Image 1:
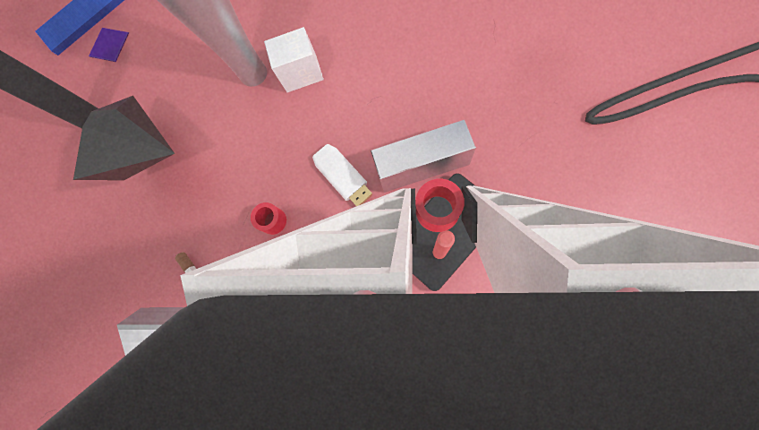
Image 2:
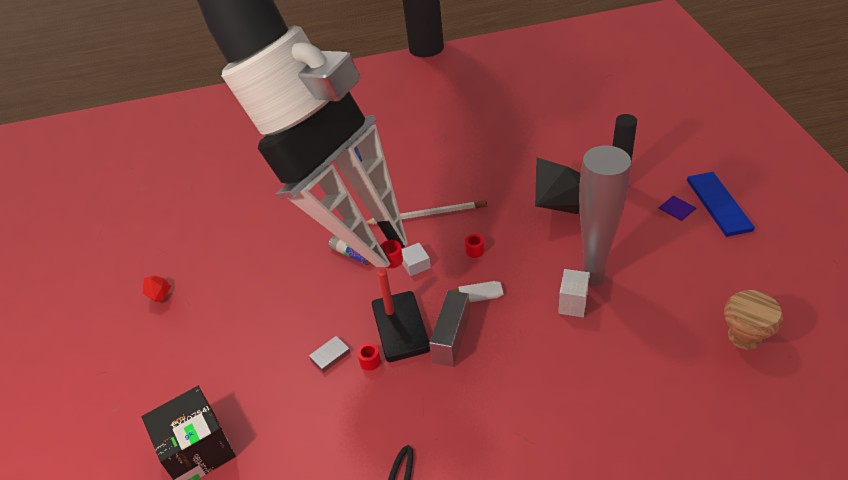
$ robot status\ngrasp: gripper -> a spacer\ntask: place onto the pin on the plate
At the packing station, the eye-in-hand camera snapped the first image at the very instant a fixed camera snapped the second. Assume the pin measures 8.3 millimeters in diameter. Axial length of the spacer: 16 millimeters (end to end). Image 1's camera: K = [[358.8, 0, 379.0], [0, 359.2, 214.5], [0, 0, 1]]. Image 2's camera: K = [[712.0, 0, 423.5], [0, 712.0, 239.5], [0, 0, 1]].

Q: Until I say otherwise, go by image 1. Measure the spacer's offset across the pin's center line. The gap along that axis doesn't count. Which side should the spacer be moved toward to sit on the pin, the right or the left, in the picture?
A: right

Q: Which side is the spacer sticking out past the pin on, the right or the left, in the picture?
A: left

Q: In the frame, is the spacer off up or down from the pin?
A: up

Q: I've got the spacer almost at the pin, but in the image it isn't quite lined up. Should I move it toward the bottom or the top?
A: bottom
